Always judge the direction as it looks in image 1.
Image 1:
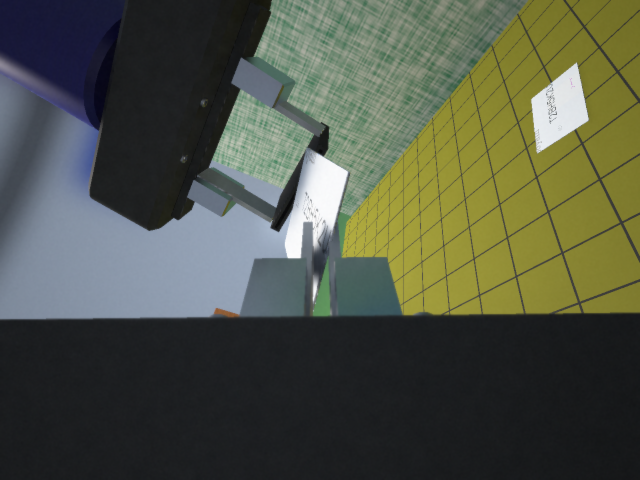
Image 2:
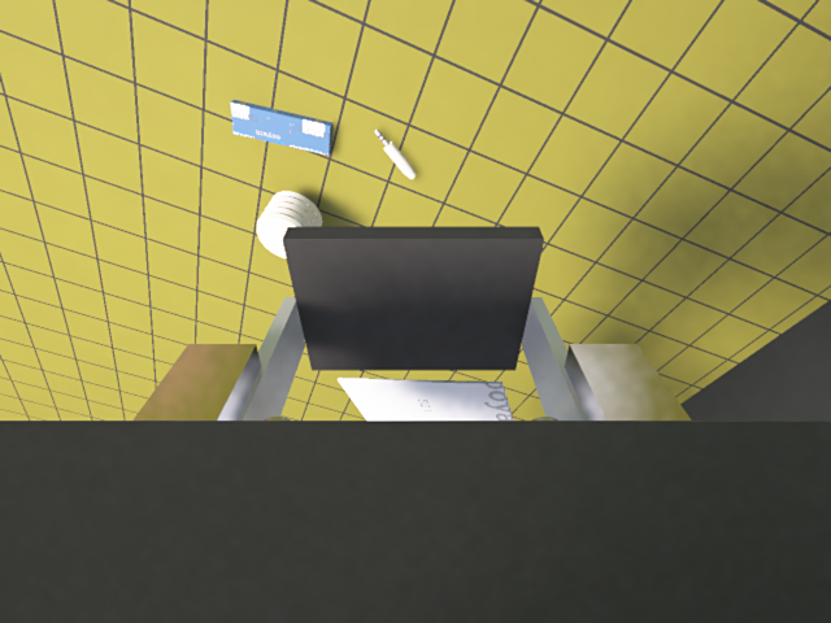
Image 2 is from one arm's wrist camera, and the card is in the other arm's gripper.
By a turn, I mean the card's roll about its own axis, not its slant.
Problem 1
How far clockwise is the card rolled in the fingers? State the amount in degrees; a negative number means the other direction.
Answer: +15
